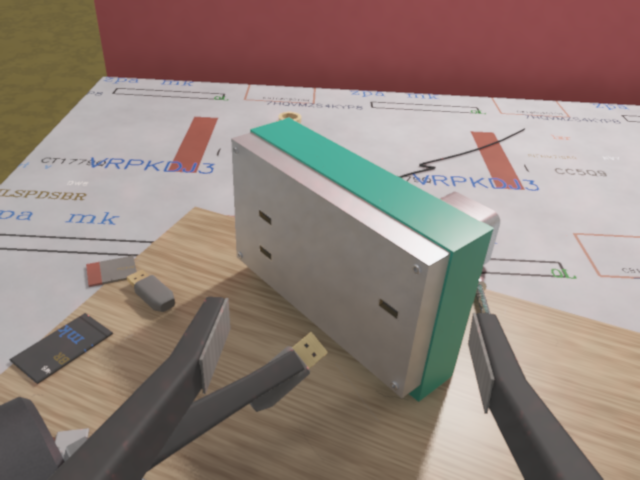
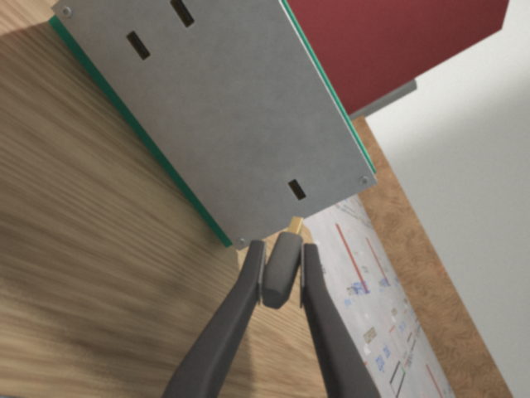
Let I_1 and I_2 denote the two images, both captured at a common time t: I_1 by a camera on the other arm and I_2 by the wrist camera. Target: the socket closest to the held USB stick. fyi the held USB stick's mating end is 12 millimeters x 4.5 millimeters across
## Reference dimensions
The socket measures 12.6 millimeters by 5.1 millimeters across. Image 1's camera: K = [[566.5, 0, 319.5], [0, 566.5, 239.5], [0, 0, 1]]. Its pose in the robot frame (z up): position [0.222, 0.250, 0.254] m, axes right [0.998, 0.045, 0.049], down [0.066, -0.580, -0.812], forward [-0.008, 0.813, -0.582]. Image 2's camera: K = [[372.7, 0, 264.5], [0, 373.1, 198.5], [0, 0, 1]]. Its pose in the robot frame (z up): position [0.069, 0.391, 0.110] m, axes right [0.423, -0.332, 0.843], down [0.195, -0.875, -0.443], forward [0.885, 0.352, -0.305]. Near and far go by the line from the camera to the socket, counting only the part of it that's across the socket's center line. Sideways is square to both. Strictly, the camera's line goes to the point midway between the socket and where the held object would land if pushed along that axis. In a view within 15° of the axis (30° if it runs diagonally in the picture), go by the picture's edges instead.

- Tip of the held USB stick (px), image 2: (297, 227)
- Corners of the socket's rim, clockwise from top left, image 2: (287, 182), (295, 178), (306, 196), (298, 200)
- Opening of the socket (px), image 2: (297, 189)
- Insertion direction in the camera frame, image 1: [0.75, -0.35, 0.55]
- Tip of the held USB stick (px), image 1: (318, 342)
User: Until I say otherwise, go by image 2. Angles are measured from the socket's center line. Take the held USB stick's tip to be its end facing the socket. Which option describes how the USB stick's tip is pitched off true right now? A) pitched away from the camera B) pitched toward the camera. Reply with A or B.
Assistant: B
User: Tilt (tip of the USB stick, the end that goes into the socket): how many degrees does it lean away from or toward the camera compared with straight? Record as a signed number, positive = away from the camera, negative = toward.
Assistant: -8°
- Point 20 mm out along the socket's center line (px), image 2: (297, 207)
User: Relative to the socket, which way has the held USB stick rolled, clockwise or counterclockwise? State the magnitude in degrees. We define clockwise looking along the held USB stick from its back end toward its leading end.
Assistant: 33° clockwise
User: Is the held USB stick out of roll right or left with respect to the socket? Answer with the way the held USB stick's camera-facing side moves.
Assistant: Right
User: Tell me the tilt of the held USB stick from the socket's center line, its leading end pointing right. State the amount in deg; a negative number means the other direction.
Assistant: +13
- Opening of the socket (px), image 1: (388, 308)
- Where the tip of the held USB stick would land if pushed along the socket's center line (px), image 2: (297, 184)
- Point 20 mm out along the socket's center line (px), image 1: (359, 326)
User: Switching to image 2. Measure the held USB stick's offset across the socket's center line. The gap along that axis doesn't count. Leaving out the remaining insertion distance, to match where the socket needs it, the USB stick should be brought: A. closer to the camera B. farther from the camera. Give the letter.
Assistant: B
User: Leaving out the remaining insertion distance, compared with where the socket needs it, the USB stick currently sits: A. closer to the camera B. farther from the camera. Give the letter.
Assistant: A
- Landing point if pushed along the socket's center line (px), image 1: (384, 303)
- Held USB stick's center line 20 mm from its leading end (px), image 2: (285, 259)
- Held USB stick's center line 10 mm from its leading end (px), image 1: (302, 356)
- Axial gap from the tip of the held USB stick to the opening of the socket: 43.8 mm
